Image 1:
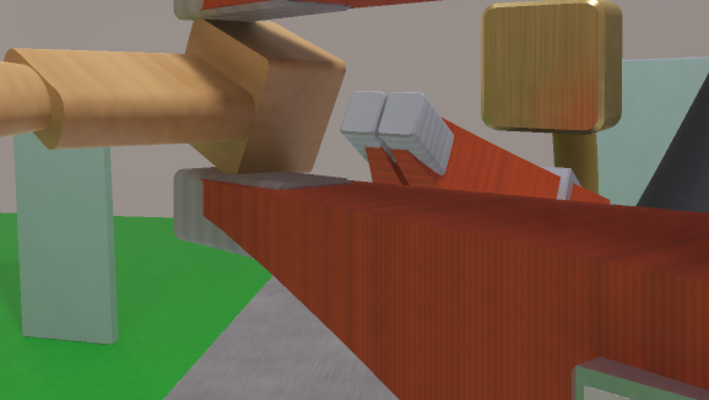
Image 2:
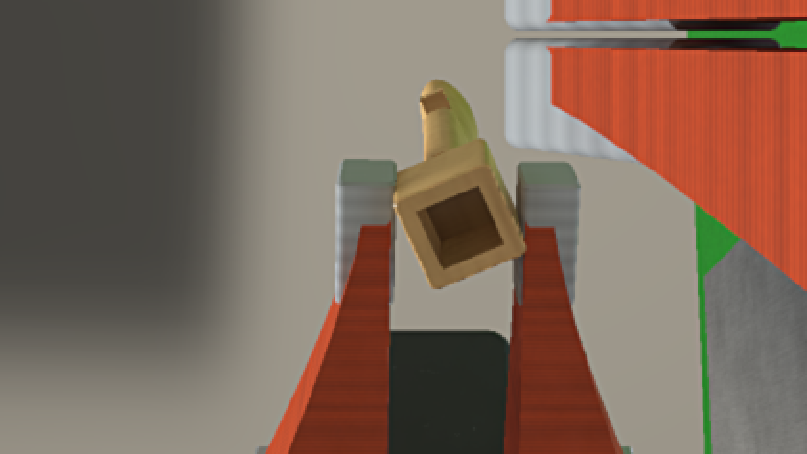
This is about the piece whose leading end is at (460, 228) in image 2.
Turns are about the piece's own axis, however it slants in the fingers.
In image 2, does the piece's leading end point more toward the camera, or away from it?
Toward

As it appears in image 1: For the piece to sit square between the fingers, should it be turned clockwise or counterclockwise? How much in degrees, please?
24.6° counterclockwise
